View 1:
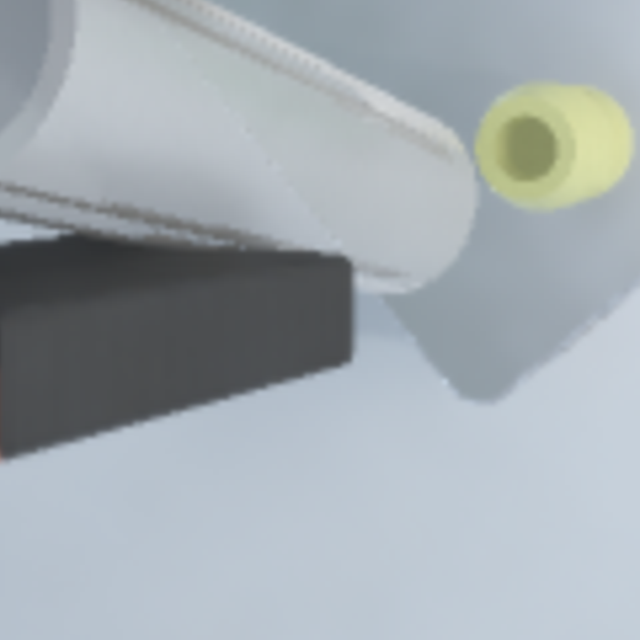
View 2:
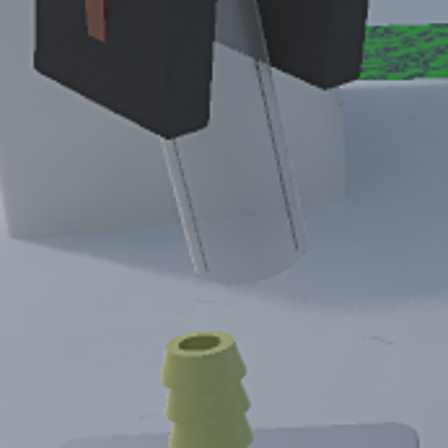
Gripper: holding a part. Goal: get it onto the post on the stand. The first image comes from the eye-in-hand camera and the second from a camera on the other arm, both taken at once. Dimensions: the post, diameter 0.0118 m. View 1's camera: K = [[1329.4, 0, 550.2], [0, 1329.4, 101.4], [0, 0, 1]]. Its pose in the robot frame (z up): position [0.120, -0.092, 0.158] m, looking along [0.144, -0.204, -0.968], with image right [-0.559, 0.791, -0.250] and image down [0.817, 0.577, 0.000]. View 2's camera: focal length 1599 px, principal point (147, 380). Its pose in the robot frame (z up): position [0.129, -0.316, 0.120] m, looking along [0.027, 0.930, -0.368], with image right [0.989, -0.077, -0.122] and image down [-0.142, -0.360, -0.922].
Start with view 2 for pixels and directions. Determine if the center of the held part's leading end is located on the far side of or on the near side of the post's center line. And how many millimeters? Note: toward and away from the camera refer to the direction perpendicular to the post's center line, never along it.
near side, 3.3 mm

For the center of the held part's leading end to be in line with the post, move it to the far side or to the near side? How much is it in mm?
far side, 3.3 mm

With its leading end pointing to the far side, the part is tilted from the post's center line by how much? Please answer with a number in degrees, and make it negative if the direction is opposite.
12

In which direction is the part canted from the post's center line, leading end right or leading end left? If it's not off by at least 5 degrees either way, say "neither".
right

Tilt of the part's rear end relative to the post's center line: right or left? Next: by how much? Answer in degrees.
left, 7 degrees

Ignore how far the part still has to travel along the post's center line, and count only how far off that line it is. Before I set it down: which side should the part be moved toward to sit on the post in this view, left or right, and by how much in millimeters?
Left, 7.9 millimeters

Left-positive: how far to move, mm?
7.9 mm
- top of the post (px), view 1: (525, 148)
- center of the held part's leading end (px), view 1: (392, 201)
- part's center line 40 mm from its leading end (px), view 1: (66, 86)
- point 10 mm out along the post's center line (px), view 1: (492, 152)
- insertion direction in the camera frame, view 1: [0.25, 0.00, 0.97]
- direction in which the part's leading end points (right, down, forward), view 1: [0.32, 0.22, 0.92]
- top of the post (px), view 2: (199, 343)
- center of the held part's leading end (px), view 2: (250, 254)
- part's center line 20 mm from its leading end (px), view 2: (217, 116)
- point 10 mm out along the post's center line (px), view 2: (191, 272)
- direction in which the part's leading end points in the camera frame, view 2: [0.24, 0.81, 0.54]
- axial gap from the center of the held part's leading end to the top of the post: 12.6 mm
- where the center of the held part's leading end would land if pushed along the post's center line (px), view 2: (260, 345)
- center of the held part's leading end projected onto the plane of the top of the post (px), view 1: (443, 191)
